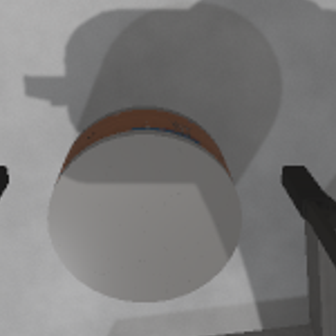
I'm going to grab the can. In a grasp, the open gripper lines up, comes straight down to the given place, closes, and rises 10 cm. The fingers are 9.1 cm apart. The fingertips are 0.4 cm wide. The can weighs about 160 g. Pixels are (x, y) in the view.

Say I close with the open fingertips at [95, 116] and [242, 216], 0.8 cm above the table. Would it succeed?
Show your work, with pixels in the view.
Way in: clear.
The fingers overlap it by 2.7 cm from their tips.
Width at the pads: 7.7 cm
Once gripped, the pads press on it about 25° from head-on.
Weight: about 160 g
Center of mass: [144, 202], 1.8 cm horizontally from the middle of where it's gripped
The pads can hold that.
Answer: Yes.
